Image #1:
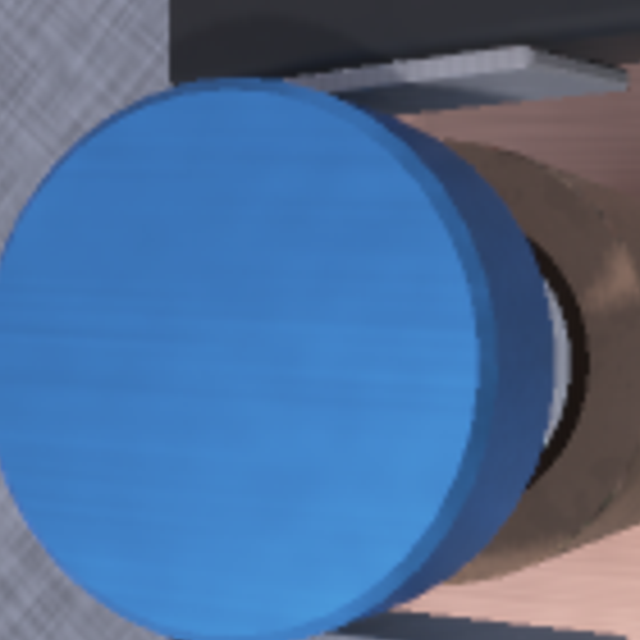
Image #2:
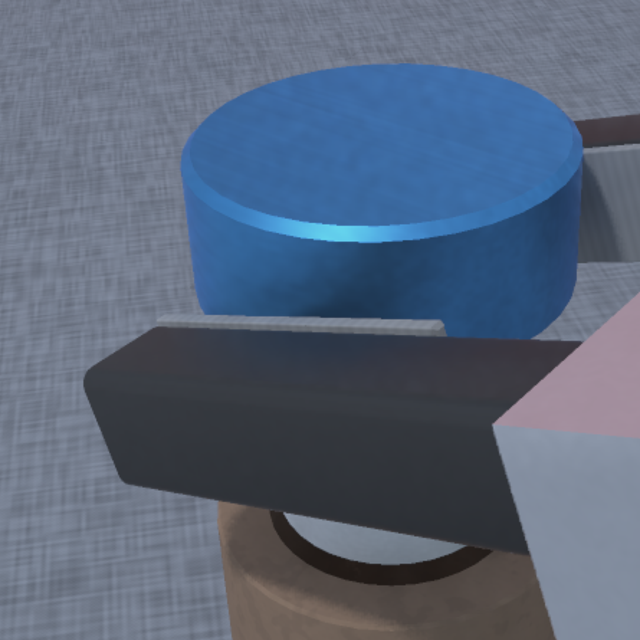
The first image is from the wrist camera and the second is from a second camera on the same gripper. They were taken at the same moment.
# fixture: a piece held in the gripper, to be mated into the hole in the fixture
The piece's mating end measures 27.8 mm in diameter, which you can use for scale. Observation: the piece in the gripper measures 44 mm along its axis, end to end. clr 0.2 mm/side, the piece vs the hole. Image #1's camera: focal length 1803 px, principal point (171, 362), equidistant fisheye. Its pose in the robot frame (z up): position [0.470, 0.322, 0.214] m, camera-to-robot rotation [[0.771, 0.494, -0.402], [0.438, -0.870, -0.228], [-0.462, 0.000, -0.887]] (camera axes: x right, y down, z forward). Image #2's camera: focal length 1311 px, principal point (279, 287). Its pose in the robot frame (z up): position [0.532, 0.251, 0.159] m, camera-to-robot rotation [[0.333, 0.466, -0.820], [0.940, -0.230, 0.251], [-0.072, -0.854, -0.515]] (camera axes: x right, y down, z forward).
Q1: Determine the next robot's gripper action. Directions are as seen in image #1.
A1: It's lined up and straight, so push it straight in.
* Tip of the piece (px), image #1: (431, 363)
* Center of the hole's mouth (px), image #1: (438, 362)
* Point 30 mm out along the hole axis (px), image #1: (307, 362)
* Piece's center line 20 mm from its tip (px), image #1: (348, 362)
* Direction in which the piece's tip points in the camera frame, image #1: [0.46, 0.00, 0.89]
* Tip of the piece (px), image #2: (390, 486)
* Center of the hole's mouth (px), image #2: (391, 498)
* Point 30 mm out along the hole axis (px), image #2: (383, 274)
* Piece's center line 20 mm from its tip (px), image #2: (385, 340)
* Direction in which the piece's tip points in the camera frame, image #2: [0.07, 0.85, 0.52]
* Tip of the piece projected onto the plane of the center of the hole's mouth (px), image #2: (391, 498)
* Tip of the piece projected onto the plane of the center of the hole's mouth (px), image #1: (438, 363)
